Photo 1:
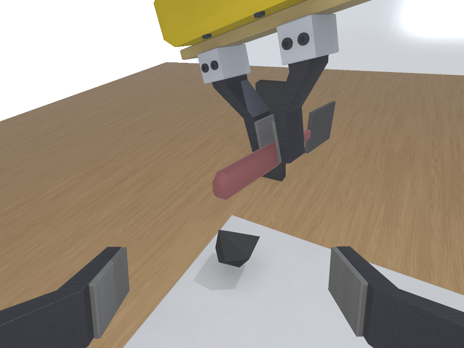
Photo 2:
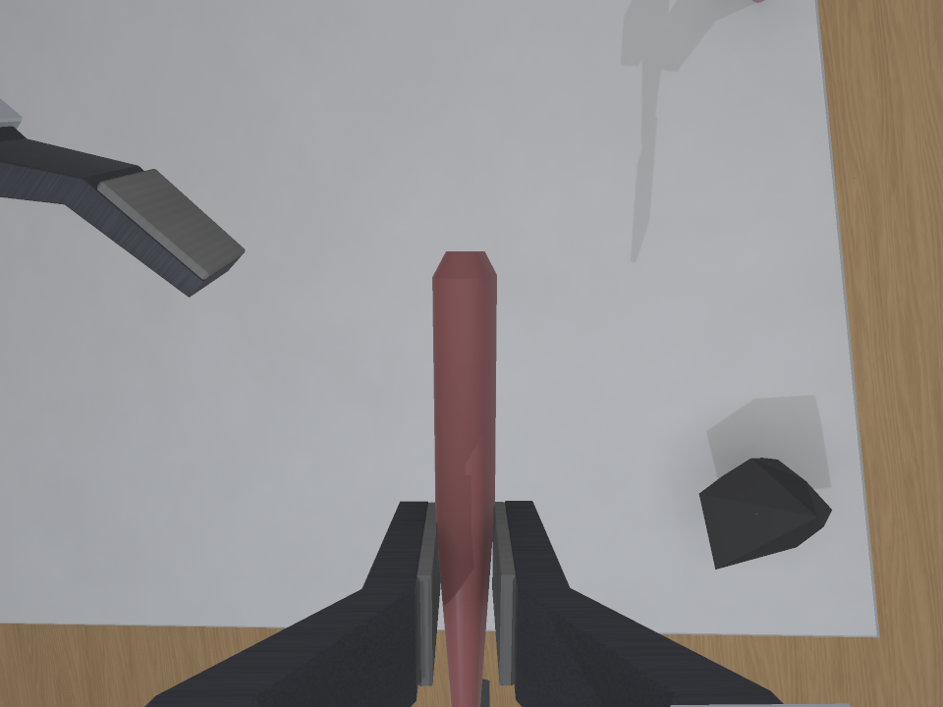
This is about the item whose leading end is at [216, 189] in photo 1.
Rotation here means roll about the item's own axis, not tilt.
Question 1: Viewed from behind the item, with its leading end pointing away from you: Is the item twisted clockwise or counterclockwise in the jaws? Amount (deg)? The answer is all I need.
Counterclockwise, 15°
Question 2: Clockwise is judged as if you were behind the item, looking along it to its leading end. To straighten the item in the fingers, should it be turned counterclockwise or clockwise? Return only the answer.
Clockwise
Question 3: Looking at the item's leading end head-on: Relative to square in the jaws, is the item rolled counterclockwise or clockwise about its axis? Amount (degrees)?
Clockwise, 15°
